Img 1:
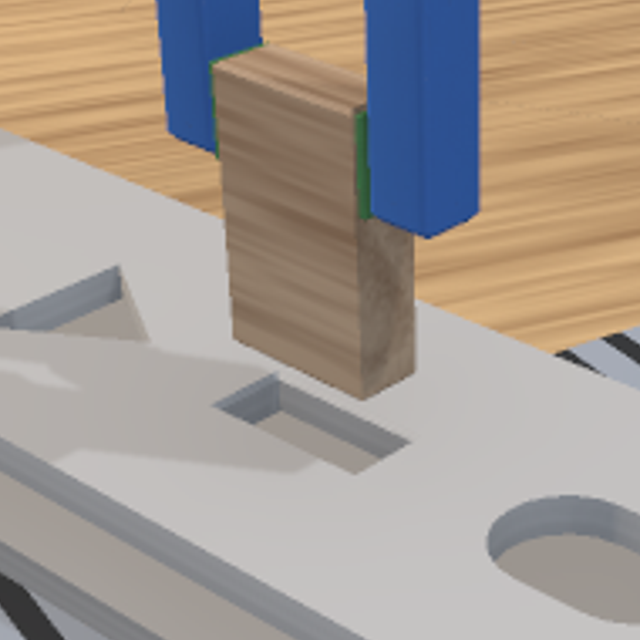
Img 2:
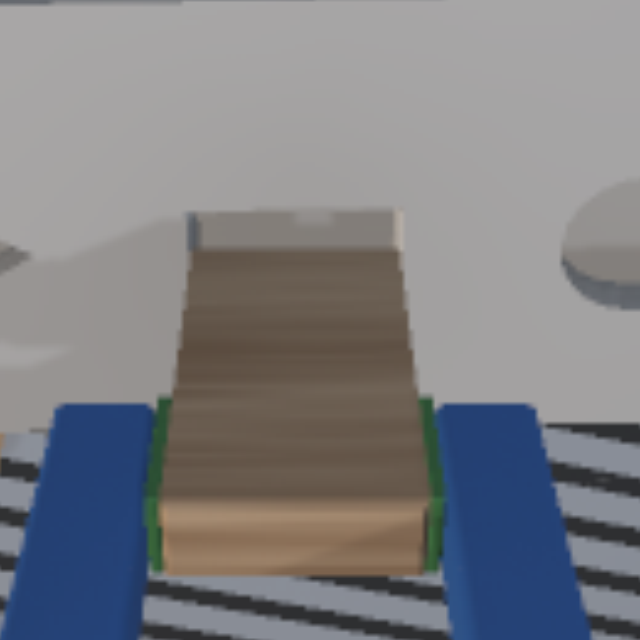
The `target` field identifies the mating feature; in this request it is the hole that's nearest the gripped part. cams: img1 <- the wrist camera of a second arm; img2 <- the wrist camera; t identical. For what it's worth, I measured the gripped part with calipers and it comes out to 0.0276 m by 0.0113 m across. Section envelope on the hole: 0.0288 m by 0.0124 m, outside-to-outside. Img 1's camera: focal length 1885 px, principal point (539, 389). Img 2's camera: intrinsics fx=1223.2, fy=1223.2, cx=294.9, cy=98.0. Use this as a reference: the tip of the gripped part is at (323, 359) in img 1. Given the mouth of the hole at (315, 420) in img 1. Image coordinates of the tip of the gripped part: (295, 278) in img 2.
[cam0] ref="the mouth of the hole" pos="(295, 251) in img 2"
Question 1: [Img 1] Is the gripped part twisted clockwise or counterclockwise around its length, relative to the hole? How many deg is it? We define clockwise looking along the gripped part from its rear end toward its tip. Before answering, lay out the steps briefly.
Across its tip, its midline runs from (299, 371) to (347, 347)
Matched to the hole, that would run from (300, 371) to (346, 347)
So it's rolled about 1° clockwise
So: Clockwise, 1°
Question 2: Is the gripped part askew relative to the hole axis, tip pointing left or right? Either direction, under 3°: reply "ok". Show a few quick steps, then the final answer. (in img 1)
Tip at (323, 359)
30 mm back along its center line: (314, 175)
If it were straight, that would be at (314, 175)
The difference has a component of 0.0 px left
At about 7.1 px/mm, that's 0.0 / 7.1 = 0.0 mm
Its rear end leans asin(0.0 / 30) = 0° that way
So: ok
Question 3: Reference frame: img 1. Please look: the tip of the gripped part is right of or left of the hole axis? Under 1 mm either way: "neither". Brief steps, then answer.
Tip at (323, 359), hole at (315, 420)
Gap along the axis ≈ 9.5 mm
Pushed straight in, it lands at (326, 414)
Its miss has a component of 11.7 px right
Scale that way ≈ 6.63 px/mm
Offset = 11.7 / 6.63 = 1.8 mm
So: Right
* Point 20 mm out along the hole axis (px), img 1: (308, 303)
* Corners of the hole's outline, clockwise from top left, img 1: (219, 404), (278, 374), (412, 436), (354, 470)
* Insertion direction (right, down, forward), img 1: [-0.02, 0.86, 0.50]
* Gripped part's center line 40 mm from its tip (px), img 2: (295, 506)
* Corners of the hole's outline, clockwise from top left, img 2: (192, 217), (397, 213), (395, 284), (197, 288)
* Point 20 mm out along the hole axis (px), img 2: (295, 343)
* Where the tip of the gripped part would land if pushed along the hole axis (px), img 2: (295, 237)
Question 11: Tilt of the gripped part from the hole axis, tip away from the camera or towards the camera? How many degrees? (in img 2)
0°
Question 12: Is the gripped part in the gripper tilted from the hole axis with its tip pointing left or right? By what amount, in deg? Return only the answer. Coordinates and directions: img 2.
0°
